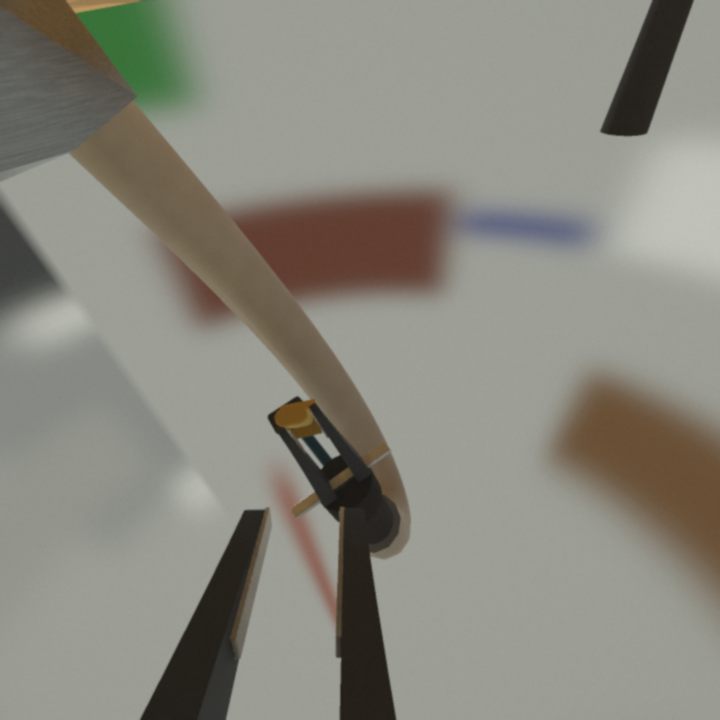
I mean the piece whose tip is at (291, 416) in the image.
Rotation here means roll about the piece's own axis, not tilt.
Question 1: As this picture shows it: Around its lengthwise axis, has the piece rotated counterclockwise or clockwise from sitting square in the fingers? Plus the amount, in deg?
22° clockwise

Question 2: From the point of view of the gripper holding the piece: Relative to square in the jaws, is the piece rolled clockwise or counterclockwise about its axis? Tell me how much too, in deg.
22° counterclockwise

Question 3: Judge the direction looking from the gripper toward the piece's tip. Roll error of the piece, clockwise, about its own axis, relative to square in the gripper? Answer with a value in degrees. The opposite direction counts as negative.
-22
